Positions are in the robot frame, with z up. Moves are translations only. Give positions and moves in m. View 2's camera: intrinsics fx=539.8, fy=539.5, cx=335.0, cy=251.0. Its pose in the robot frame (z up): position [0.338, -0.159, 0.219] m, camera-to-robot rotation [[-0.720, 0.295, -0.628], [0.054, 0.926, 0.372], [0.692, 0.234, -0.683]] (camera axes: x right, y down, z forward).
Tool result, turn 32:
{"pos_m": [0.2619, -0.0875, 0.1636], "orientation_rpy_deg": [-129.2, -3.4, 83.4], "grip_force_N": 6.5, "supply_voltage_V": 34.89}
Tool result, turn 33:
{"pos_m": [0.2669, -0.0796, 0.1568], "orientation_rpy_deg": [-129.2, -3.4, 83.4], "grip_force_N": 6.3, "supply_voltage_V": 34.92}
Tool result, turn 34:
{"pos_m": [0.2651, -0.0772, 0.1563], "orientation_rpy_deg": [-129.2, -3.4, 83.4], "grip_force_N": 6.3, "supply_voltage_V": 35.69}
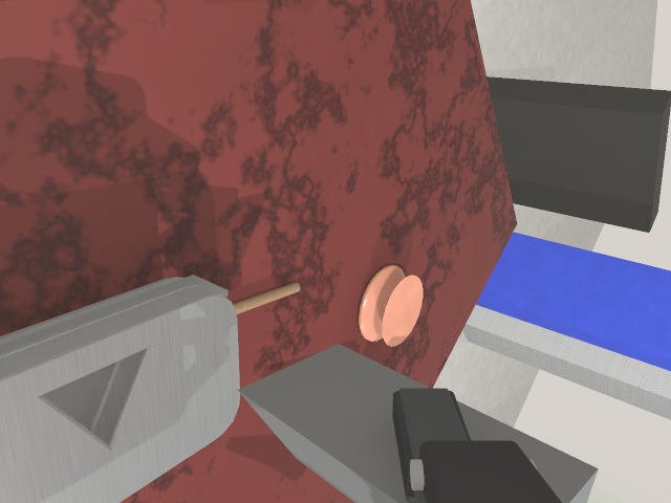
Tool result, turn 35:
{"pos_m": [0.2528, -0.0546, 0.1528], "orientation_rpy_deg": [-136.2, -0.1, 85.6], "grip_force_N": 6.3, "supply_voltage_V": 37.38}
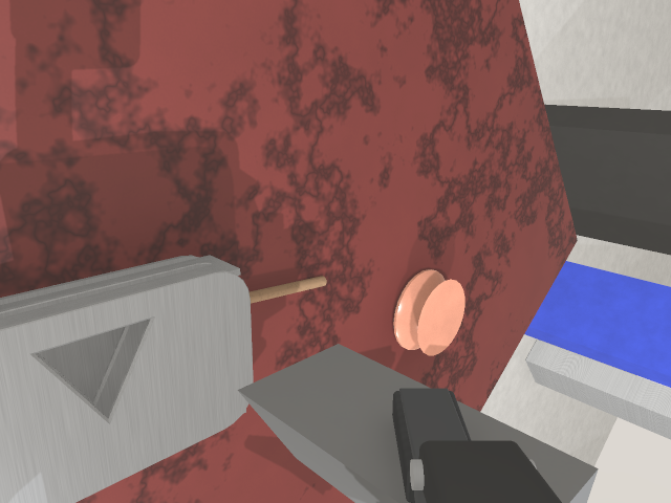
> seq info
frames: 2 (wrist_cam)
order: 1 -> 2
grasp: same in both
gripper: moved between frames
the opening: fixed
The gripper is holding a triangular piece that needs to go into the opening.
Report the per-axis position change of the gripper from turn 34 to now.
[-0.0123, 0.0226, -0.0035]

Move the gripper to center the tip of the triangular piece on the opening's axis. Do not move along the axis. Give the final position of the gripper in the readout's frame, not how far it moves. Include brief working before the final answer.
Now at [0.2528, -0.0546, 0.1528]
Move by [0.0281, 0.0102, 0.0000]
x: 0.2528 + 0.0281 = 0.2809
y: -0.0546 + 0.0102 = -0.0444
z: 0.1528 + 0.0000 = 0.1528
Answer: [0.2809, -0.0444, 0.1528]
